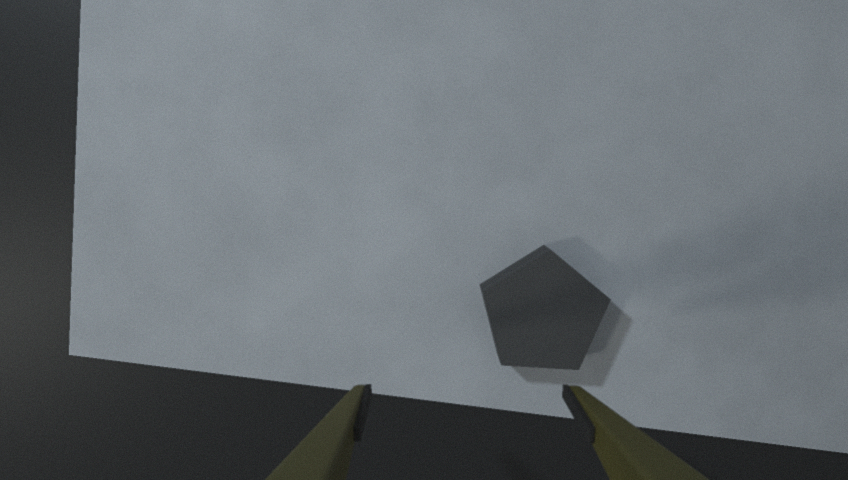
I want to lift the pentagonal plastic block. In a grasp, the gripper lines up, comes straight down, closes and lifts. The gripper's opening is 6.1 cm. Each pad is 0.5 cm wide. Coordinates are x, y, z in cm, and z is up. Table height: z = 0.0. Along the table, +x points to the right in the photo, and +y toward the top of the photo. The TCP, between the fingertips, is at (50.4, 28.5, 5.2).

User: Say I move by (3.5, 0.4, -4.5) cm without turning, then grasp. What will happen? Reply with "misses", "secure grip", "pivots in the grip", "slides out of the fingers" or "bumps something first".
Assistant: secure grip

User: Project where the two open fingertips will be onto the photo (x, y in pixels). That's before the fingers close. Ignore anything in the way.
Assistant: (469, 332) and (621, 333)

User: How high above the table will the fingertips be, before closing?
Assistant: 0.8 cm

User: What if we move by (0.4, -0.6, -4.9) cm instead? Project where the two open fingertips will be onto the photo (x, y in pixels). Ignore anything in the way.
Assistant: (395, 353) and (543, 353)

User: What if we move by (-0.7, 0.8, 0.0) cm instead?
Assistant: (351, 366) and (542, 367)

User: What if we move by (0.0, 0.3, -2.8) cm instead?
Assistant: (380, 350) and (543, 351)

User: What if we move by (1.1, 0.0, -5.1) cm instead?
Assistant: (410, 338) and (557, 338)

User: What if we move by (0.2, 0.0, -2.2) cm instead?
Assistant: (382, 364) and (551, 365)

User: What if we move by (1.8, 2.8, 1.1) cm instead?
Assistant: (427, 316) and (635, 316)
